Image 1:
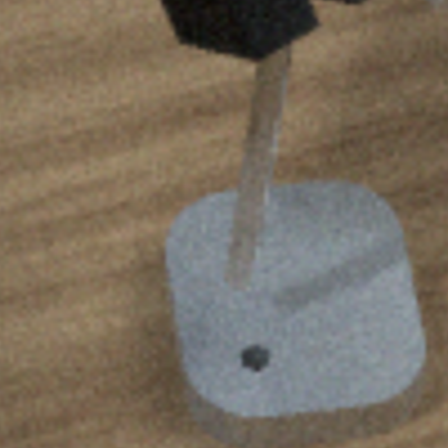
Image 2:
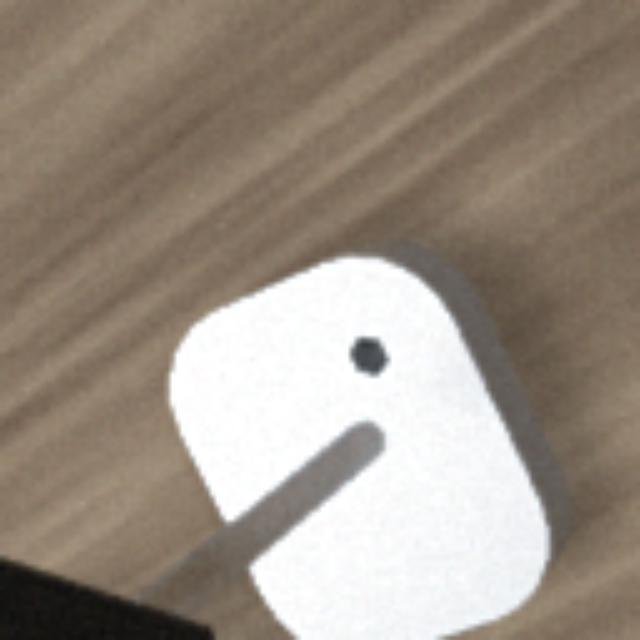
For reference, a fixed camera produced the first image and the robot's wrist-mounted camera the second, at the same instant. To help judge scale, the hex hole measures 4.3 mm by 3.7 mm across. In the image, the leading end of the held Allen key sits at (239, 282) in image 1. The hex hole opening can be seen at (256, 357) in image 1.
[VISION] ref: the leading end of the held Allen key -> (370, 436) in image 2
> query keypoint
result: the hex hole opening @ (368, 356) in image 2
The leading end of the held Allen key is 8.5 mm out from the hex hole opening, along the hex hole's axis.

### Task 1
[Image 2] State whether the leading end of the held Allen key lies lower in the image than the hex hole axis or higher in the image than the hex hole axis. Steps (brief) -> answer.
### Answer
Tip at (370, 436), hex hole at (368, 356)
Gap along the axis ≈ 8.5 mm
Pushed straight in, it lands at (407, 405)
Its miss has a component of 42.6 px down in the image
Scale that way ≈ 10.68 px/mm
Offset = 42.6 / 10.68 = 4.0 mm
Final answer: lower
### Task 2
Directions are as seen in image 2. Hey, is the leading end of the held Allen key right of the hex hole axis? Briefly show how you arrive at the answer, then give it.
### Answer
Tip at (370, 436), hex hole at (368, 356)
Gap along the axis ≈ 8.5 mm
Pushed straight in, it lands at (407, 405)
Its miss has a component of 41.4 px right
Scale that way ≈ 10.7 px/mm
Offset = 41.4 / 10.7 = 3.9 mm
Final answer: yes
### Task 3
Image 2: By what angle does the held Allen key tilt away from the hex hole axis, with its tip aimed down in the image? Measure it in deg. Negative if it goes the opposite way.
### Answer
-4
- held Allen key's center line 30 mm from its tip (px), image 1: (265, 113)
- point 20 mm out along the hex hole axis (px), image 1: (258, 257)
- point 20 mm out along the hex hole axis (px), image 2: (271, 428)
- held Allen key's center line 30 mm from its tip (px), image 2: (184, 589)
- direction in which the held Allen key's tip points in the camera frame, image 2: [0.53, -0.36, 0.77]
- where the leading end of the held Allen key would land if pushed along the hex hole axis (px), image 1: (239, 324)
